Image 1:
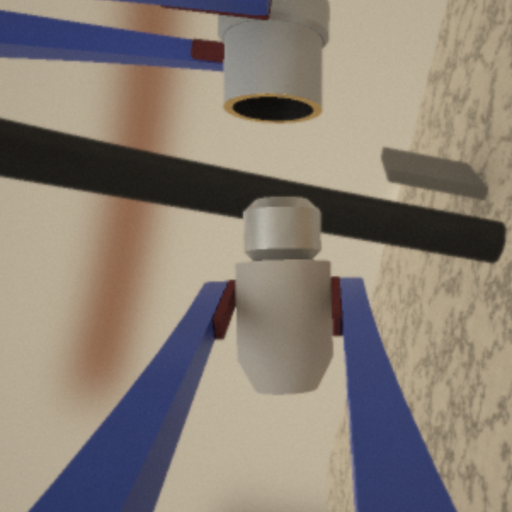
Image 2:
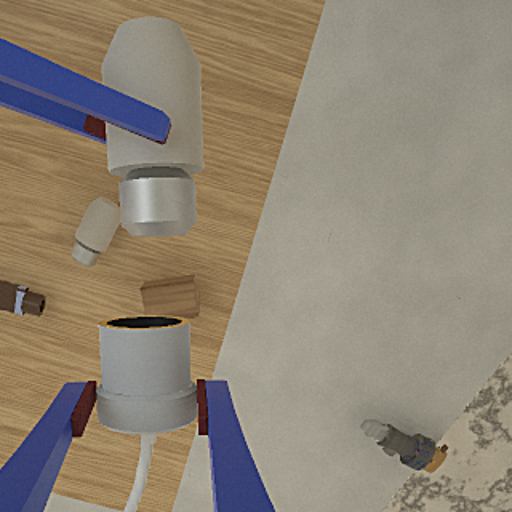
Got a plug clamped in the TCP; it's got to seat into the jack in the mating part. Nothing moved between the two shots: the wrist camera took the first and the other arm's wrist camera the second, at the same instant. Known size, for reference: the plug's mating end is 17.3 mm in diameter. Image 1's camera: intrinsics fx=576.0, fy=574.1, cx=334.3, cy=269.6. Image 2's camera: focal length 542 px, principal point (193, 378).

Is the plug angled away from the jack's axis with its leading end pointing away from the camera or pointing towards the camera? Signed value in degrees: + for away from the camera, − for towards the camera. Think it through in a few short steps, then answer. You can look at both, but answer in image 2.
If it were straight, the plug would be seen about 90° from end-on
It's seen about 93° from end-on
Its rear end leans 93 - 90 = 3° away from the camera, so its leading end points towards the camera
=> -3
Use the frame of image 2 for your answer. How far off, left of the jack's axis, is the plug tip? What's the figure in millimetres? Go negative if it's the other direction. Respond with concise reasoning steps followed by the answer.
Leading end at (159, 235), jack at (144, 322)
Gap along the axis ≈ 19.6 mm
Pushed straight in, it lands at (161, 320)
Its miss has a component of 17.3 px right
Scale that way ≈ 4.23 px/mm
Offset = 17.3 / 4.23 = 4.1 mm
=> -4.1
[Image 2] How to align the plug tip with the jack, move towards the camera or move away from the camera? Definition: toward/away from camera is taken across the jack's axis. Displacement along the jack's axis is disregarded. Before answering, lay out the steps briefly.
Image 2: leading end at (159, 235), jack at (144, 322)
Image 1: leading end at (281, 201), jack at (273, 109)
Let g be the gap along the axis, d the offset away from image 2's camera, and s the offset to the right in image 2
s ≈ 4.1 mm
In image 2 it looks 19.6 mm out along the axis: 0.99 g + 0.15 d = 19.6
In image 1 it looks 2.1 mm across the axis (right is positive): 0.99 d + 0.17 s = 2.1
Solving: g = 19.6 mm, d = 1.4 mm
=> Towards
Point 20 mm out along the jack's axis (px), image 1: (272, 200)
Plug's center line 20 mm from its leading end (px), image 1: (283, 289)
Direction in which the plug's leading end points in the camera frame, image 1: [-0.03, -1.00, 0.05]
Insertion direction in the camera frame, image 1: [0.01, -1.00, 0.02]
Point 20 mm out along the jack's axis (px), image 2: (141, 234)
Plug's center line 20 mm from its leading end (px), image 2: (155, 142)
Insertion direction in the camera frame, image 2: [0.01, 0.97, 0.25]
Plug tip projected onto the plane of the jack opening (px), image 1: (282, 114)
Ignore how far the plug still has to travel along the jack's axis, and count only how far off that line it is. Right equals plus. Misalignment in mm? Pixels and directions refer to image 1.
2.0 mm
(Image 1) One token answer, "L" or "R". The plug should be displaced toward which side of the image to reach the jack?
L
